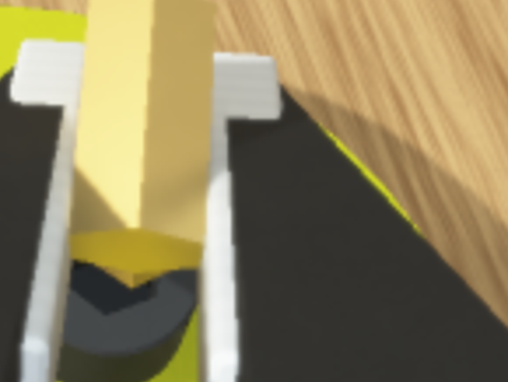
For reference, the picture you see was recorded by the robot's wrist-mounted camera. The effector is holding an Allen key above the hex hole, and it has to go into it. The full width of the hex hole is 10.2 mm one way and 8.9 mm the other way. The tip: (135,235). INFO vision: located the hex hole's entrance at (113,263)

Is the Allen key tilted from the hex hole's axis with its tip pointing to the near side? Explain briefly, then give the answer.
If it were straight, the Allen key would be seen about 22° from end-on
It's seen about 18° from end-on
Its back end leans 22 - 18 = 4° to the near side, so its tip points to the far side
So: No
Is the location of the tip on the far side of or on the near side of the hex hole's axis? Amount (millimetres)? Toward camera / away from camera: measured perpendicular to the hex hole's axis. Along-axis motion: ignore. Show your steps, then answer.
Tip at (135,235), hex hole at (113,263)
Gap along the axis ≈ 7.0 mm
Pushed straight in, it lands at (128,263)
Its miss has a component of 4.0 px to the far side
Scale that way ≈ 10.17 px/mm
Offset = 4.0 / 10.17 = 0.4 mm
So: Far side, 0.4 mm
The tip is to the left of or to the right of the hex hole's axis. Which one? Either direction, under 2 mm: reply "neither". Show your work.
Tip at (135,235), hex hole at (113,263)
Gap along the axis ≈ 7.0 mm
Pushed straight in, it lands at (128,263)
Its miss has a component of 14.6 px right
Scale that way ≈ 10.78 px/mm
Offset = 14.6 / 10.78 = 1.4 mm
So: neither
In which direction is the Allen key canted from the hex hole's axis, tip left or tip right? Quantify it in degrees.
Right, 3°
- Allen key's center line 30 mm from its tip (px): (145,105)
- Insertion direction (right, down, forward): [-0.11, 0.48, 0.87]
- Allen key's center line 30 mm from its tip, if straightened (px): (178,81)
